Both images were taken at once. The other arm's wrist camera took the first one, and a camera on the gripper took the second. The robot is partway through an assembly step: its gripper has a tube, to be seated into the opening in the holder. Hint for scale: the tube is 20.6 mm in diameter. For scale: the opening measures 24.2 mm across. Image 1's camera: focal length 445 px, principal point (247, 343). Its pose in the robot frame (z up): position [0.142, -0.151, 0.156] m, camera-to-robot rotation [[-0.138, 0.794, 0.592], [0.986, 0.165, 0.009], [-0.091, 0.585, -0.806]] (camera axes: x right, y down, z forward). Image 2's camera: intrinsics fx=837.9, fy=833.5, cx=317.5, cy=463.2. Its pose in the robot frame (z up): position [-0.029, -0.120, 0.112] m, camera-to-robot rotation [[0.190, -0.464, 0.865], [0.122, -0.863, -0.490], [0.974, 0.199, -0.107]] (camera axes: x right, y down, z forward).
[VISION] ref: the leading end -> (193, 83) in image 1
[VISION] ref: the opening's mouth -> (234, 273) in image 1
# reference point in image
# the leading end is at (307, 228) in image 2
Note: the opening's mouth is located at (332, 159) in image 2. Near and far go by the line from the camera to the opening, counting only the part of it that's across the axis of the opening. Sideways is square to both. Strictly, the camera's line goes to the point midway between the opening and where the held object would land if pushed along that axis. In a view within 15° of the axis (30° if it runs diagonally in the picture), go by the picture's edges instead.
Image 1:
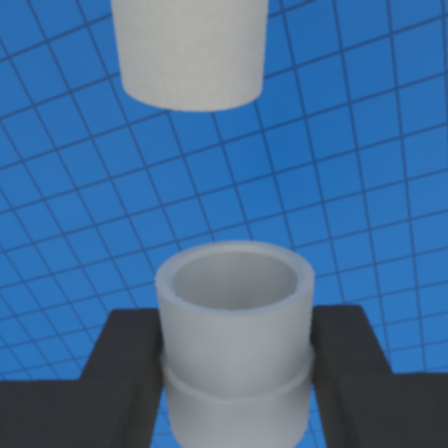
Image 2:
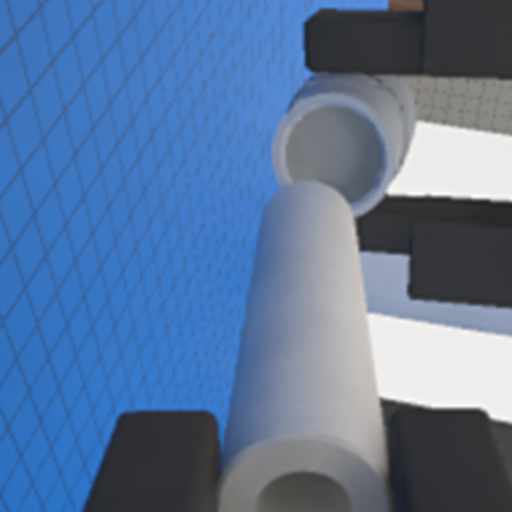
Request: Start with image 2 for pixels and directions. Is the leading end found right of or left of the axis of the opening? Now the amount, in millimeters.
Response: Right, 3 mm
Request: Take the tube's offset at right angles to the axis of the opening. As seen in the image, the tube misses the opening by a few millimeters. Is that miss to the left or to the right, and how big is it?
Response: To the right, 3 mm
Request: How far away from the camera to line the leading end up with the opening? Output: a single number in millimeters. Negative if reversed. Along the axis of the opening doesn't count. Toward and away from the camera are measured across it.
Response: -5
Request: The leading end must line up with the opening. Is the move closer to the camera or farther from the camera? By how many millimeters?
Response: Closer, 5 mm
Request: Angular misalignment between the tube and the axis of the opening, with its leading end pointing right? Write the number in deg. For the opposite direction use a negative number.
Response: -8
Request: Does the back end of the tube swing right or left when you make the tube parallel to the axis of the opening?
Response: Left
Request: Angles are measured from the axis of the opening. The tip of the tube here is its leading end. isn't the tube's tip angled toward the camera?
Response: no
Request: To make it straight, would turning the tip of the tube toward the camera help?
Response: Yes
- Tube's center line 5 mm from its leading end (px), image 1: (192, 44)
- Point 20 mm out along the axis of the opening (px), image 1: (231, 165)
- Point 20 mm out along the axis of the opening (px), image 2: (317, 186)
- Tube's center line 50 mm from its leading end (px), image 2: (306, 321)
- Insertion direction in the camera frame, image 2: [0.19, -0.59, 0.78]
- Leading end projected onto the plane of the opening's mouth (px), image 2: (333, 181)
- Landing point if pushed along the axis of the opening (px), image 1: (207, 273)
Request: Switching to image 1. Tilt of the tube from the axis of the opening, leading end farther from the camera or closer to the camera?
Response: Farther
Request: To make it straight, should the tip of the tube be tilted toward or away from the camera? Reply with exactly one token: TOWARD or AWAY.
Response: TOWARD
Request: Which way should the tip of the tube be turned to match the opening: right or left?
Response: Right
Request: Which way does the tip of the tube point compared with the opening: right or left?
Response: Left
